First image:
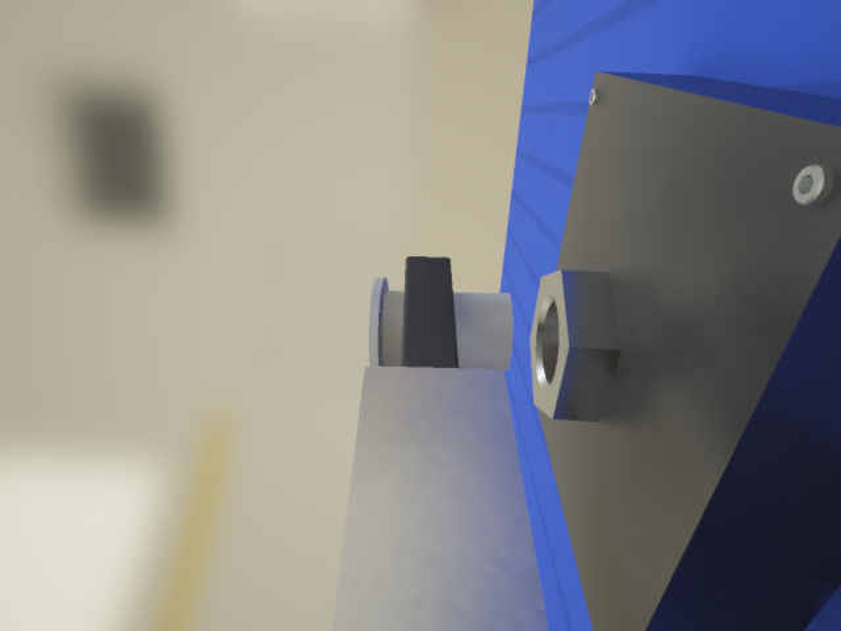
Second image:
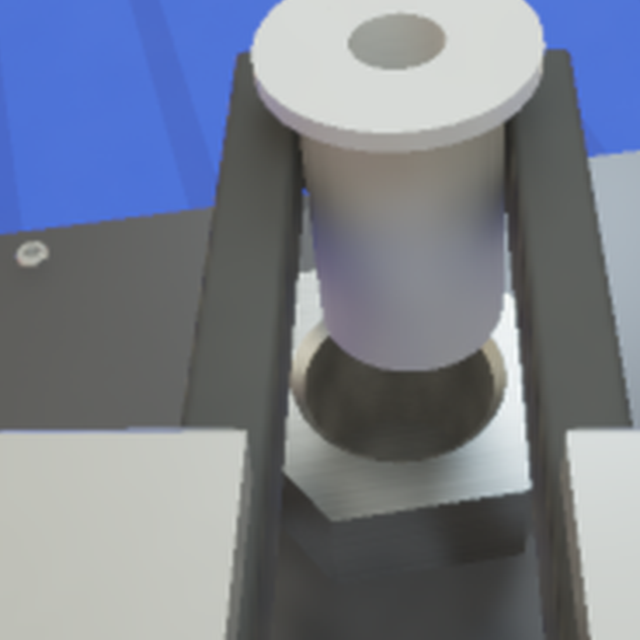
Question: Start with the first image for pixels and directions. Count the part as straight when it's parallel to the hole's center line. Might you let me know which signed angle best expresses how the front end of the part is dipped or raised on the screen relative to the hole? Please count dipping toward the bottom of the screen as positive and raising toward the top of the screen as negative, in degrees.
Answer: -2°

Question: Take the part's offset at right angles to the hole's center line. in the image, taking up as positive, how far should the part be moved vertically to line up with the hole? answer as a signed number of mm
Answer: -1.9 mm

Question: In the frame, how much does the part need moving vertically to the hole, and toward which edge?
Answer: 1.9 mm, toward the bottom edge

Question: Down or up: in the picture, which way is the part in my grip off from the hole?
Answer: up
